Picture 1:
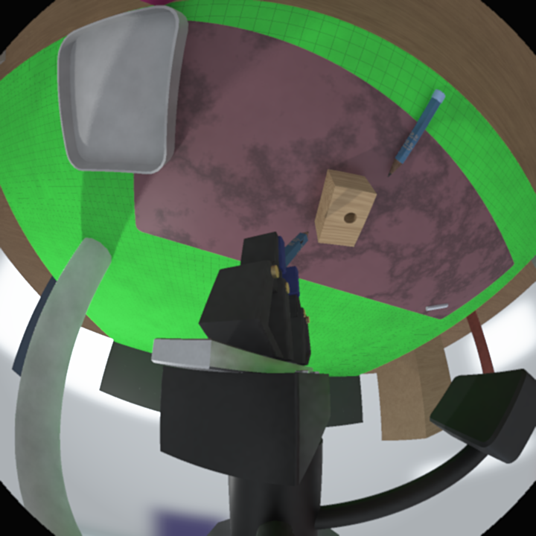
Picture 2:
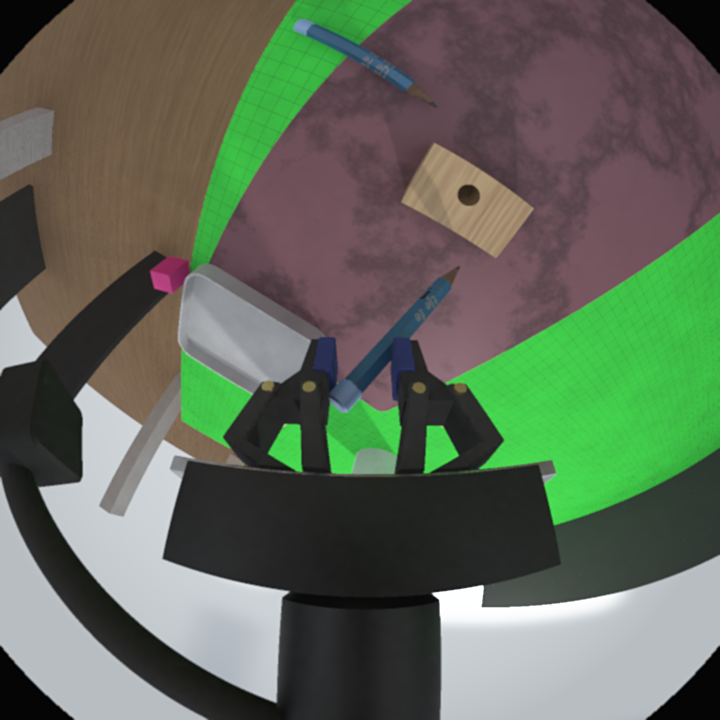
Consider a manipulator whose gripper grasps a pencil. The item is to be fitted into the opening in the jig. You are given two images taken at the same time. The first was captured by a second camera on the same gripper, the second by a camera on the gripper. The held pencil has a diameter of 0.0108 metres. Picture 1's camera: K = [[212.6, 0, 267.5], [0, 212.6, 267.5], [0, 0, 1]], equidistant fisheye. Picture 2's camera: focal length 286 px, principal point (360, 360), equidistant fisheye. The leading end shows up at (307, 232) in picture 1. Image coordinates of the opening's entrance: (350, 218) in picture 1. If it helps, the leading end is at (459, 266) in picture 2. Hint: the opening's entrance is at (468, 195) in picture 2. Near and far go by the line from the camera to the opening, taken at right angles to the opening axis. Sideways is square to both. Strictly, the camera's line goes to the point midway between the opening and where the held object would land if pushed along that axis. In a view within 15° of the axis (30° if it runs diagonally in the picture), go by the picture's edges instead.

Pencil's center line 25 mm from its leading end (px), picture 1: (300, 239)
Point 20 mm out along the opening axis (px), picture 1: (355, 232)
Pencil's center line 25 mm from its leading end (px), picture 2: (439, 289)
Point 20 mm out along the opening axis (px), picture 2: (474, 203)
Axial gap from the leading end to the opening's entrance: 7.2 mm
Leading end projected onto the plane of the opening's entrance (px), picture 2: (458, 261)
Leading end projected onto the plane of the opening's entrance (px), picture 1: (307, 227)

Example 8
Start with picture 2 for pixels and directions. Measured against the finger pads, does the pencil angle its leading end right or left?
Right

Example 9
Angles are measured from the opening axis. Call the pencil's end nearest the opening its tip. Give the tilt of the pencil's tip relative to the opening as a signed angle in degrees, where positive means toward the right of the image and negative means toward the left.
+31°

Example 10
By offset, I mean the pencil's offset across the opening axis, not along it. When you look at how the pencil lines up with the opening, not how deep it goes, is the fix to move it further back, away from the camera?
No

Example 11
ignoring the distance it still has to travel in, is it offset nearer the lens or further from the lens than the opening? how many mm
further from the lens, 36.7 mm
